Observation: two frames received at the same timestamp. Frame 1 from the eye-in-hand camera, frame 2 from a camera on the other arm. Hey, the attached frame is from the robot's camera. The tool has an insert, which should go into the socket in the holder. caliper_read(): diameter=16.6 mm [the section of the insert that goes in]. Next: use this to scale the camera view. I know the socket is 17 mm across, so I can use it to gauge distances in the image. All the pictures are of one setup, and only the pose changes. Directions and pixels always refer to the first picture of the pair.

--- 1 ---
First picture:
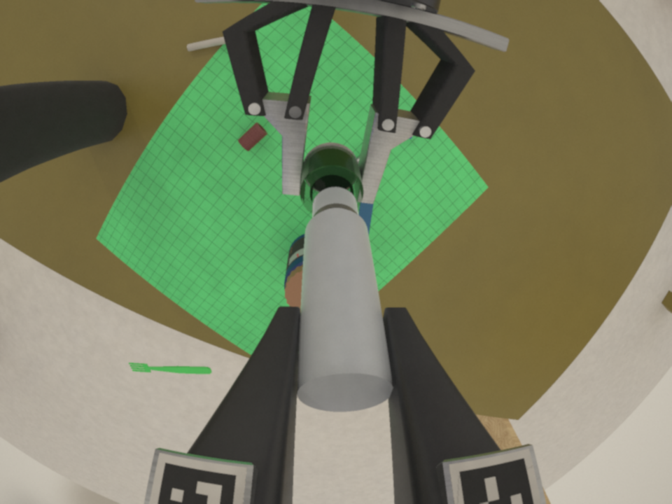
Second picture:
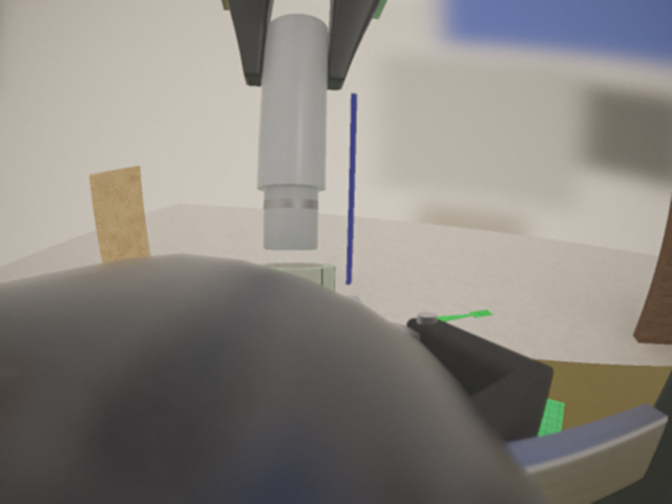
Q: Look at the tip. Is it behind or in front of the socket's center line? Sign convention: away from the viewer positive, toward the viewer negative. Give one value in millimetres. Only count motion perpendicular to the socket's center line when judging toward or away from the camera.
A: 2.1
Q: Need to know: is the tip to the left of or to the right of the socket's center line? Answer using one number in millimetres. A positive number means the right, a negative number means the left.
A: 0.9
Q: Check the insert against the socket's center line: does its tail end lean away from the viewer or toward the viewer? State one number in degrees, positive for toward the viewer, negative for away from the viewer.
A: 0
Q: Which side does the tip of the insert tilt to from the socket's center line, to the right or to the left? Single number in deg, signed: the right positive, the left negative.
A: 0
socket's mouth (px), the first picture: x=331, y=194

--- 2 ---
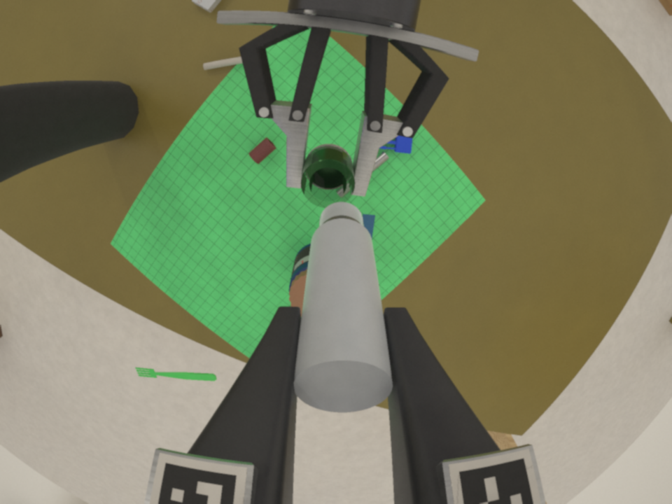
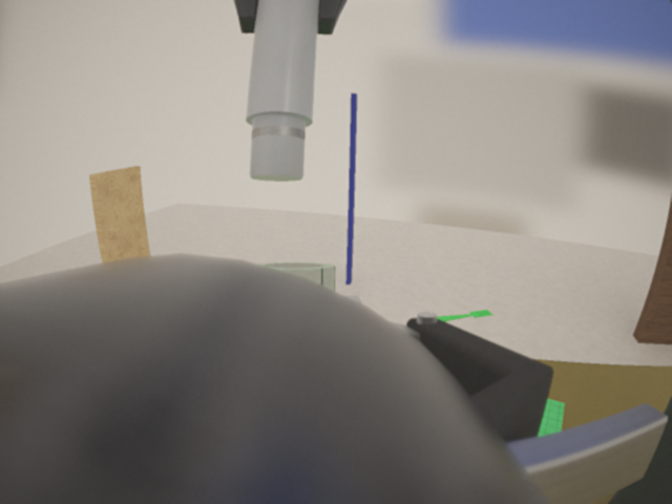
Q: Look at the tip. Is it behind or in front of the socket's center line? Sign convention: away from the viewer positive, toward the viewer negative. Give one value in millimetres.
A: 3.1
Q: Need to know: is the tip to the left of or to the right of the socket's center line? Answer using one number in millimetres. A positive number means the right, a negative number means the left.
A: 5.6
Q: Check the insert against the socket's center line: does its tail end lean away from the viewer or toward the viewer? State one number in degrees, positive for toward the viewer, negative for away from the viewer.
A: 3
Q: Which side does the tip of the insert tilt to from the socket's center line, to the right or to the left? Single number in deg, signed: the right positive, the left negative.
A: 1
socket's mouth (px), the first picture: x=327, y=184

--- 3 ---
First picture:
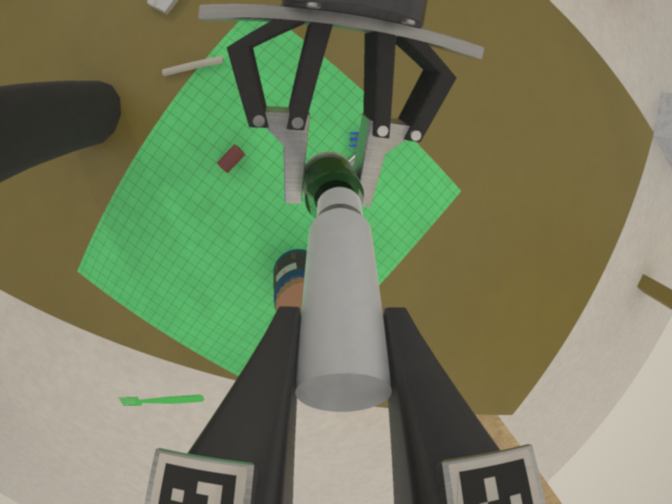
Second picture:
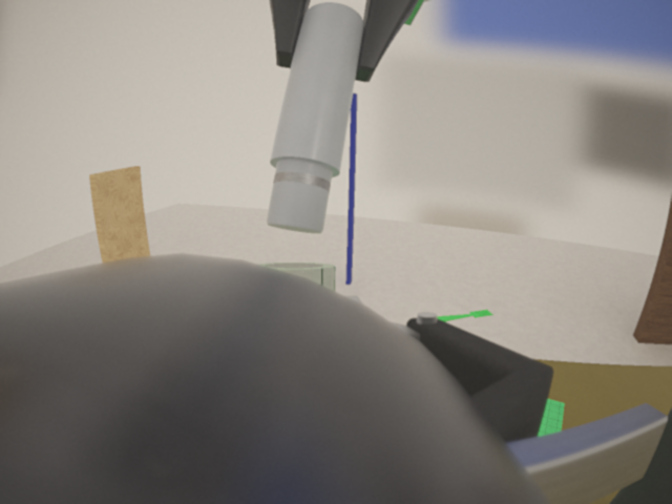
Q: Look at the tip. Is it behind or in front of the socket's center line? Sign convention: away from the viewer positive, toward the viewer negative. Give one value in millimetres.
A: -2.6
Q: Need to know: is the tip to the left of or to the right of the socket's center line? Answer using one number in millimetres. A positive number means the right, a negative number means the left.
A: 0.8
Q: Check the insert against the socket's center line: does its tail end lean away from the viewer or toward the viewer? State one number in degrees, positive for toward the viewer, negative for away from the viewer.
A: -1
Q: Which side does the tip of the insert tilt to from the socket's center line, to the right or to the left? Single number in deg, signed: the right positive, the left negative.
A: 10
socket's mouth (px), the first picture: x=335, y=198

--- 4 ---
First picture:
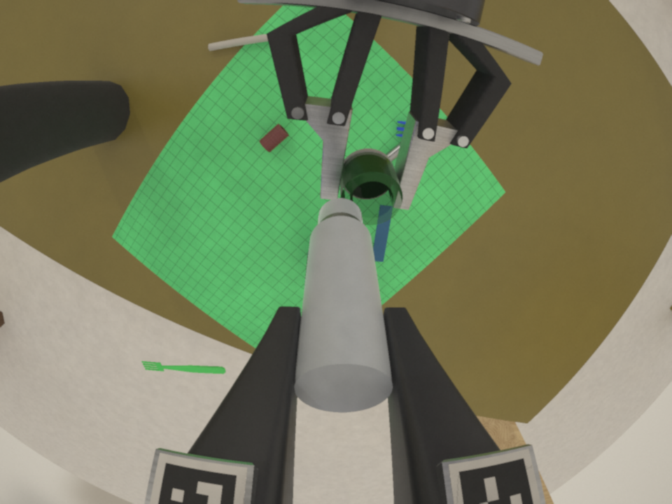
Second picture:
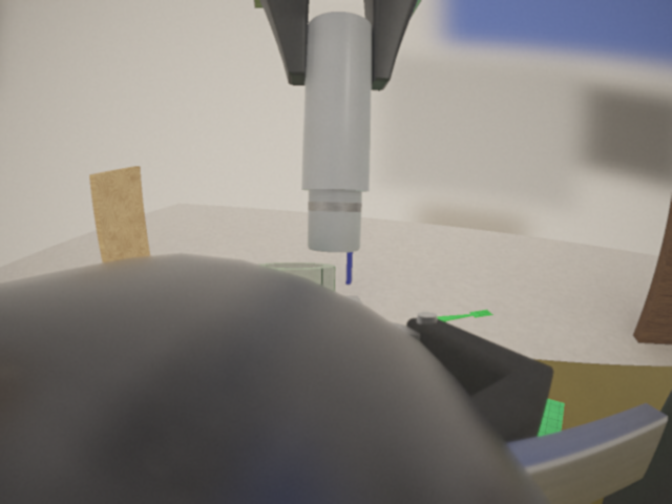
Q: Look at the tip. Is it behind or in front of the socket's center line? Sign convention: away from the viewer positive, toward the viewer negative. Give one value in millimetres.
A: 3.0
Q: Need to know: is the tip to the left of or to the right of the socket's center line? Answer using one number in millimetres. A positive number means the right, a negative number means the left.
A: -12.9
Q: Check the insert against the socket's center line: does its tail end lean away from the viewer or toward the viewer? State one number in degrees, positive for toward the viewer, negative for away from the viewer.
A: 5
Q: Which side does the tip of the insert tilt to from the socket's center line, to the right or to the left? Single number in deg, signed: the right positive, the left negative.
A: 0
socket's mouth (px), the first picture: x=371, y=200
